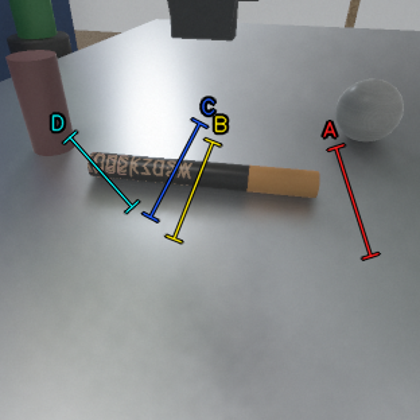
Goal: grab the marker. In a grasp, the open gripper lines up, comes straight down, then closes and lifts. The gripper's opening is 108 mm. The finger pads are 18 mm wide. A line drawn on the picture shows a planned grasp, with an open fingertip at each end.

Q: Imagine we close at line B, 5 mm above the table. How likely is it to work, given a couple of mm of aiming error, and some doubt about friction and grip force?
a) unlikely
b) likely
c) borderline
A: b
